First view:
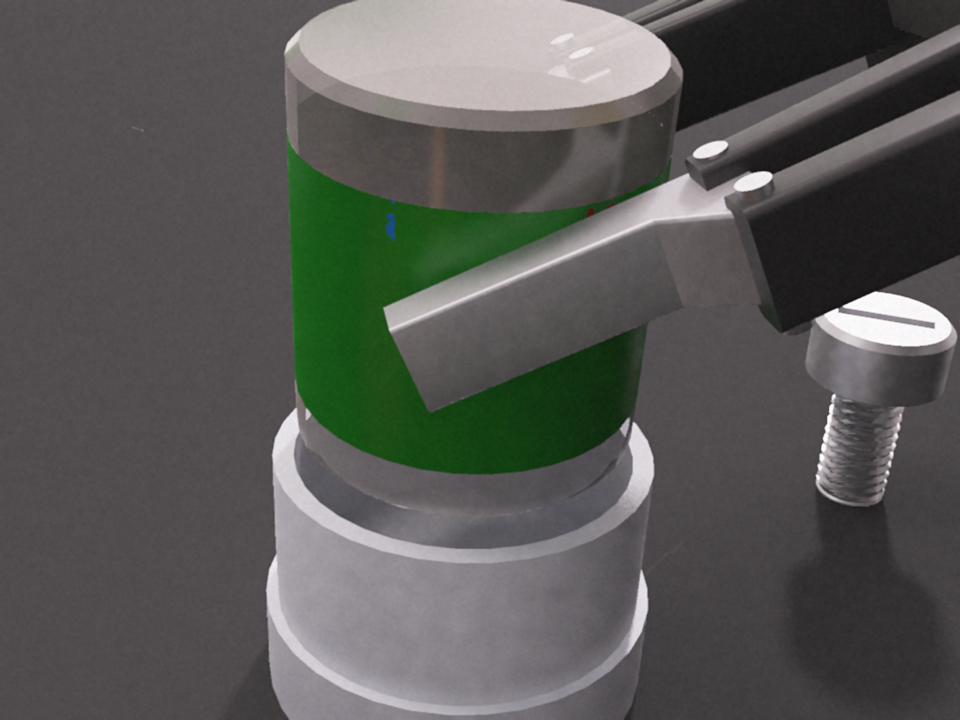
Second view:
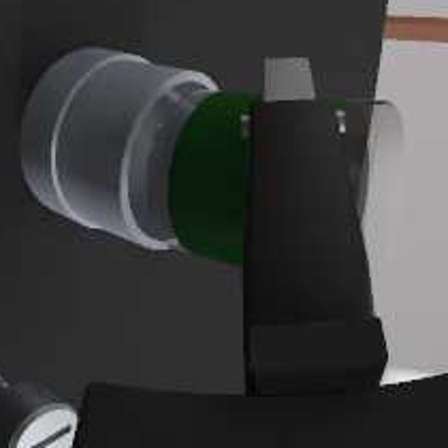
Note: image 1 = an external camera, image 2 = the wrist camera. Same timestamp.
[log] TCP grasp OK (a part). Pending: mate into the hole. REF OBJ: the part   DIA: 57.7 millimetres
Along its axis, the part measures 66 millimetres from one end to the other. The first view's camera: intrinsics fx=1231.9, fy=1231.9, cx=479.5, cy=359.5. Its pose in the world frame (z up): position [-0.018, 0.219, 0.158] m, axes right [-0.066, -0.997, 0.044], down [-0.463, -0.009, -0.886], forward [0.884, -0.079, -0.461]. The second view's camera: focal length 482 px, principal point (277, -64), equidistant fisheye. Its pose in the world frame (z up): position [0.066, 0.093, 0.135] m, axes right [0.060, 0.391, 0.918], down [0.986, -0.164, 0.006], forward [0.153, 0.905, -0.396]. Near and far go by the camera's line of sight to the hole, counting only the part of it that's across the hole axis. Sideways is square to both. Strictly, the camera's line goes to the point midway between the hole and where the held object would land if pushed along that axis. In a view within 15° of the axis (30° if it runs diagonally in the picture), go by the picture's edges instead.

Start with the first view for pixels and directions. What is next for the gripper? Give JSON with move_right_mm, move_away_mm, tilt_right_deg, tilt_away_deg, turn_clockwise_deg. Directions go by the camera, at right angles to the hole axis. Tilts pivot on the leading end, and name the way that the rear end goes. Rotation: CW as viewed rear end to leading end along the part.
{"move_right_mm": 0.1, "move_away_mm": -2.0, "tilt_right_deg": 0, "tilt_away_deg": 5, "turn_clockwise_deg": 0}
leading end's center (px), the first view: (464, 418)
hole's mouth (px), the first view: (464, 448)
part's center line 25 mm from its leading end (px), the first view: (471, 292)
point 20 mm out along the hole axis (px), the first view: (468, 345)
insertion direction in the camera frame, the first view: [-0.04, 0.89, 0.46]
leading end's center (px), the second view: (194, 170)
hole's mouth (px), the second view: (182, 162)
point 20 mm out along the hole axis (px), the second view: (233, 175)
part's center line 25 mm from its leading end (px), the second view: (260, 181)
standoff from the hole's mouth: 4.9 mm
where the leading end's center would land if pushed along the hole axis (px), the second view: (182, 167)
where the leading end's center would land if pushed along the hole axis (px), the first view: (463, 442)
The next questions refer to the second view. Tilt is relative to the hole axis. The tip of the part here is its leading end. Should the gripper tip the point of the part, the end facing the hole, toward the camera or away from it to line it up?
Toward the camera
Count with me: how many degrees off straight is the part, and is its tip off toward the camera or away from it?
3 degrees, away from the camera.
